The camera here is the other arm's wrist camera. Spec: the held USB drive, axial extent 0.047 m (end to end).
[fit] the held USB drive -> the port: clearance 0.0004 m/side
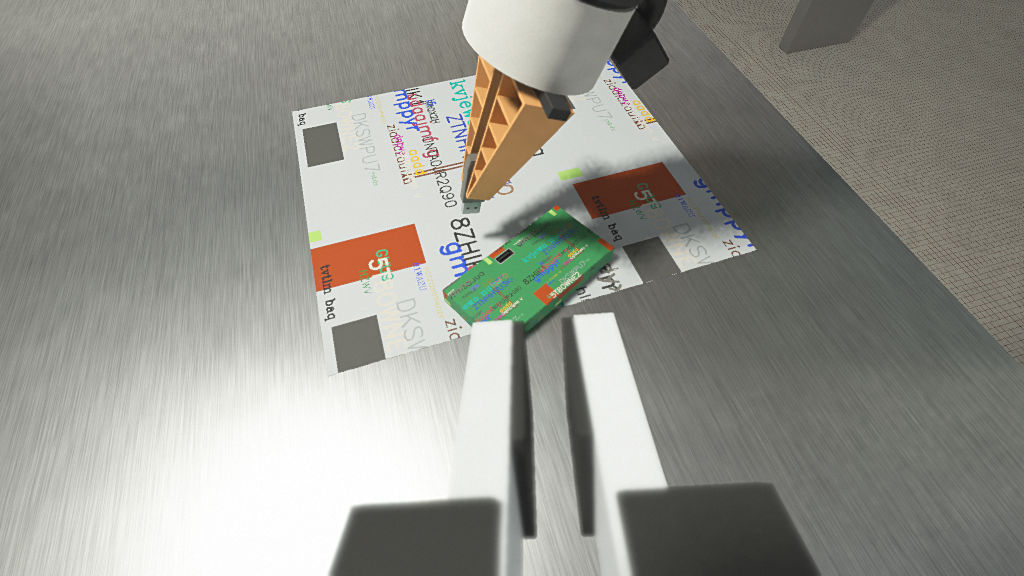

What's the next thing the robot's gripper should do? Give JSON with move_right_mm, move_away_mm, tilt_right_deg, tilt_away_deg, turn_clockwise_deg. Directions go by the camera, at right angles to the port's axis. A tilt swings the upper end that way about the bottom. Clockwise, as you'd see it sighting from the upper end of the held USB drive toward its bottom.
{"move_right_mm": 21.1, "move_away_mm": -28.1, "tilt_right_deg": -11, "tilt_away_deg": 0, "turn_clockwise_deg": -28}
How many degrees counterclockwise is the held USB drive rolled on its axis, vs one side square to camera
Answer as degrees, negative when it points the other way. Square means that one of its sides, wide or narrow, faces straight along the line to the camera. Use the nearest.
+20
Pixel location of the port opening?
[504, 256]
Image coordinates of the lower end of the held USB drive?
[470, 211]
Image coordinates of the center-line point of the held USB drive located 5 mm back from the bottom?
[471, 206]
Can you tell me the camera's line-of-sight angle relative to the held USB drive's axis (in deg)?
43°
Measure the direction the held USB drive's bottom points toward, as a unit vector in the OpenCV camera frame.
[-0.19, 0.56, 0.81]
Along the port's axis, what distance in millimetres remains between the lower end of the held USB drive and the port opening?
15.3 mm
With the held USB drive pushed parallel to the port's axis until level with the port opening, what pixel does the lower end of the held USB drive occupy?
[471, 226]
